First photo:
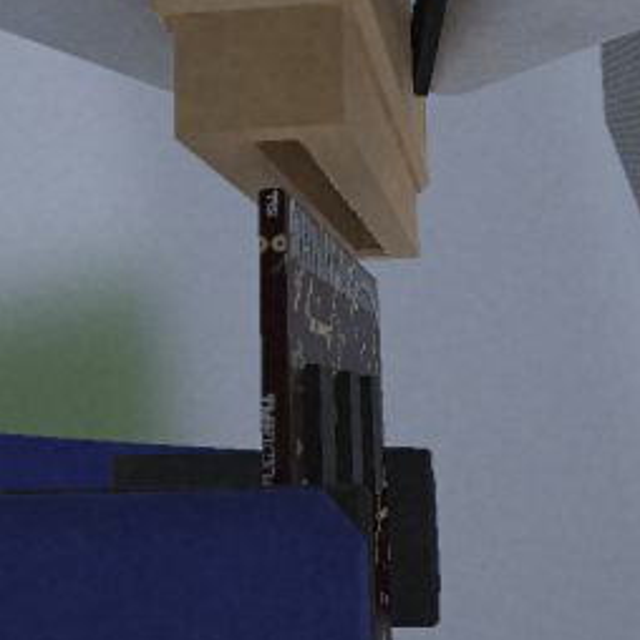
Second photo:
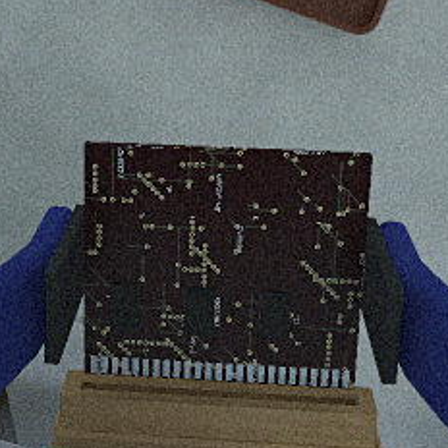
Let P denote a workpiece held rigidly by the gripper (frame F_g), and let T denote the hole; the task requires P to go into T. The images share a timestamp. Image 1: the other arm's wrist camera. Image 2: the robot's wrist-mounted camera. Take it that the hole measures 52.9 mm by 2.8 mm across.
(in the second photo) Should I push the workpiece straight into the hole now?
Yes. It's lined up and straight, so push it straight in.
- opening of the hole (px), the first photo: (333, 214)
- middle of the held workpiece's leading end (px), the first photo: (334, 246)
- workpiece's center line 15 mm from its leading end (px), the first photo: (340, 440)
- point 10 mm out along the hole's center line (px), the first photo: (336, 340)
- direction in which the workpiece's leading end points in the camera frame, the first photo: [-0.03, -0.96, 0.27]
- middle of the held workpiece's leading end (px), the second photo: (217, 379)
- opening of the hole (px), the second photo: (217, 391)
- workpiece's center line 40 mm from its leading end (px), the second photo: (225, 182)
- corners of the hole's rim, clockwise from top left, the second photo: (82, 379), (355, 396), (356, 404), (80, 387)
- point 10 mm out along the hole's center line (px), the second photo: (219, 344)
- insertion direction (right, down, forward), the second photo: [-0.02, 0.97, 0.26]
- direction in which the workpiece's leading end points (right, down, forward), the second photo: [-0.02, 0.97, 0.26]
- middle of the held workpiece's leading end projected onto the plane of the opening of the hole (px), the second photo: (217, 391)
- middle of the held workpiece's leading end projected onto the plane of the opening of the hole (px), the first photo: (333, 214)
